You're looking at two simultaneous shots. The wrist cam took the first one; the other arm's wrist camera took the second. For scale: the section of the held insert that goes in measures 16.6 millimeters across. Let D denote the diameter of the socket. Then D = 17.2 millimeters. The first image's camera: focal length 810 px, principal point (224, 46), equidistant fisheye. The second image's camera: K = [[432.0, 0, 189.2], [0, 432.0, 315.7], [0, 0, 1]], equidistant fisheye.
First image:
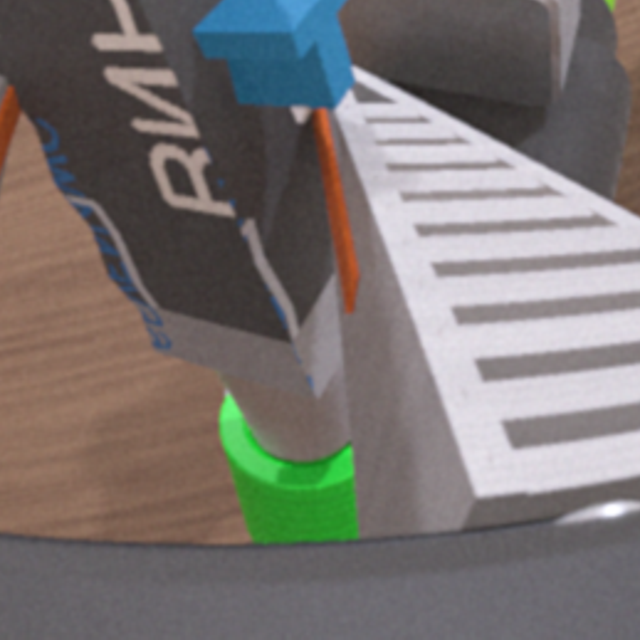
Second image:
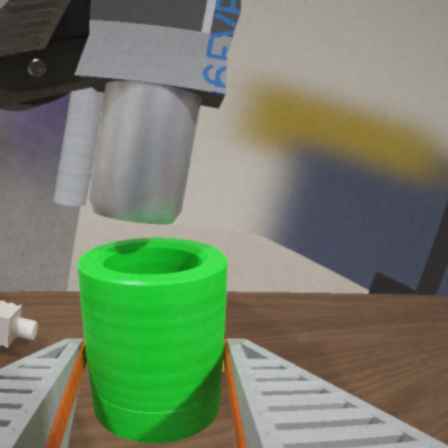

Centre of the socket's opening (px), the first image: (304, 415)
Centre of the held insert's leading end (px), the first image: (311, 418)
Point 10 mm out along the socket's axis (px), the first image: (299, 376)
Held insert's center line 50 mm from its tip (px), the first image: (186, 149)
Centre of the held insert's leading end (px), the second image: (133, 216)
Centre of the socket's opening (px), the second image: (152, 256)
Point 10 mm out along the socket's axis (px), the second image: (151, 198)
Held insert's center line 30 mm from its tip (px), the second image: (161, 51)
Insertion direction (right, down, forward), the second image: [-0.01, 0.90, 0.43]
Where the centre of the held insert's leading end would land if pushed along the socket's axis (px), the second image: (134, 249)
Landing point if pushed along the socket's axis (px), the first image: (314, 441)

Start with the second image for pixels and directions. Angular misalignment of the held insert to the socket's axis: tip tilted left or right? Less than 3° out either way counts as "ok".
Left

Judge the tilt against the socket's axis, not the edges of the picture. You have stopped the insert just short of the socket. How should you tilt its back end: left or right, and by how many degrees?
Left, 10°

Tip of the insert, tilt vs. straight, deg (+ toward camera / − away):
4°

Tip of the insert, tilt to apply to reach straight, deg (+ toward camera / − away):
-4°

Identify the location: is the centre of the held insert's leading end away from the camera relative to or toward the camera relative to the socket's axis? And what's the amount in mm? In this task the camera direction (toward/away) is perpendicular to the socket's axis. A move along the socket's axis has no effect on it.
Away, 4 mm

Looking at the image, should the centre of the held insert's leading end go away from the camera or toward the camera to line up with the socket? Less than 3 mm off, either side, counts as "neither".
Toward

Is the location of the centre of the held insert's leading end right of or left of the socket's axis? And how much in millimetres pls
Left, 3 mm

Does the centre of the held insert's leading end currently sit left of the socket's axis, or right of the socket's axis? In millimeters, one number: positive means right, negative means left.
-3

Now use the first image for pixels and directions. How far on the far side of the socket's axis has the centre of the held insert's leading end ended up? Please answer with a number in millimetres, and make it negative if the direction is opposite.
-5

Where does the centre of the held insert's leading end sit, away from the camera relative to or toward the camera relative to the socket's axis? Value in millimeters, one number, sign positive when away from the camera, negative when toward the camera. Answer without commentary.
-5
